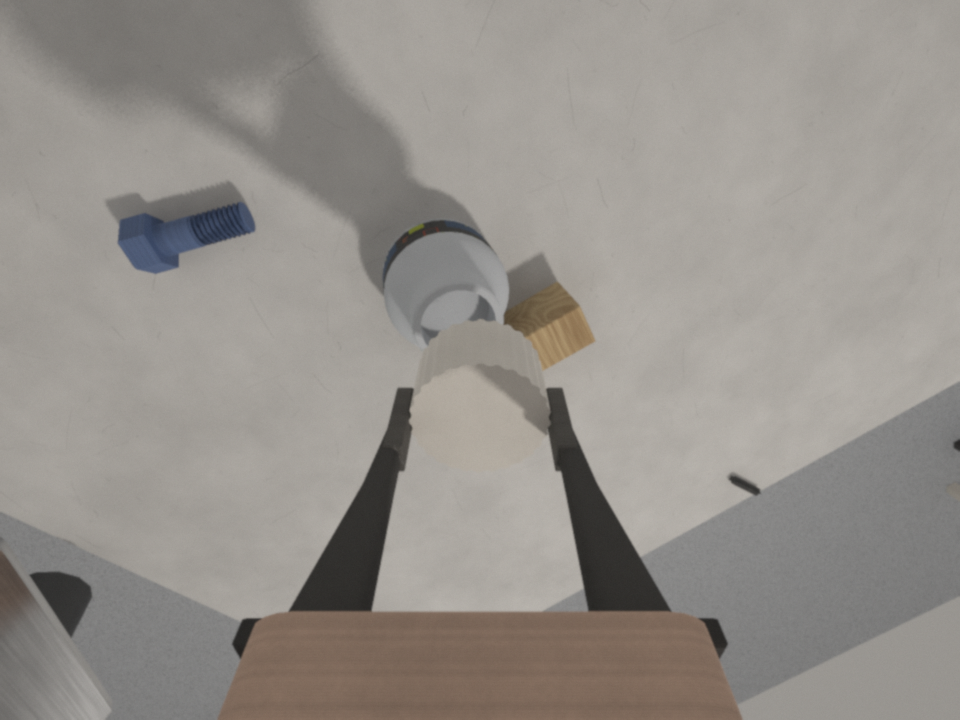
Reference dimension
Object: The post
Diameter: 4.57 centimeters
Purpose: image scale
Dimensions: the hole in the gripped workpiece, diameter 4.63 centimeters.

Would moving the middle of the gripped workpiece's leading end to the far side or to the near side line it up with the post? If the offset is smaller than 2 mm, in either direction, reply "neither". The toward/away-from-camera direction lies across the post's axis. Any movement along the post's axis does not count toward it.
neither
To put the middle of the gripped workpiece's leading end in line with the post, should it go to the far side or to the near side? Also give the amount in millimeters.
1.3 mm to the near side
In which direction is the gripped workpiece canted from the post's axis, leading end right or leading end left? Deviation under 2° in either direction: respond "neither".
Right
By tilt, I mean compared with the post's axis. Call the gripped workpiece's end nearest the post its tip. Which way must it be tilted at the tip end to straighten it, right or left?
left
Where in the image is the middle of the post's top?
(458, 325)
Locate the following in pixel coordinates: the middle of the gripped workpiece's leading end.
(479, 373)
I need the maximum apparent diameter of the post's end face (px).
89
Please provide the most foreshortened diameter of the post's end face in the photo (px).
78
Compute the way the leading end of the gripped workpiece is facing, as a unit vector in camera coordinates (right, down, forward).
[0.00, -0.55, 0.84]
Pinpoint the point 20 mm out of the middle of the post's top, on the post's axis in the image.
(466, 345)
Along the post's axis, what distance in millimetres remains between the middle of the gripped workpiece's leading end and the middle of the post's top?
42.7 mm
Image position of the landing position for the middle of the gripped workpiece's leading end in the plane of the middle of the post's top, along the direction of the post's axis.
(462, 326)
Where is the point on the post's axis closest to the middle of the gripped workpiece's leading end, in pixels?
(475, 372)
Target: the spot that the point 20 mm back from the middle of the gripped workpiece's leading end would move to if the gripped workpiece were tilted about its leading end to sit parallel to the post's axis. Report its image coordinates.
(490, 401)
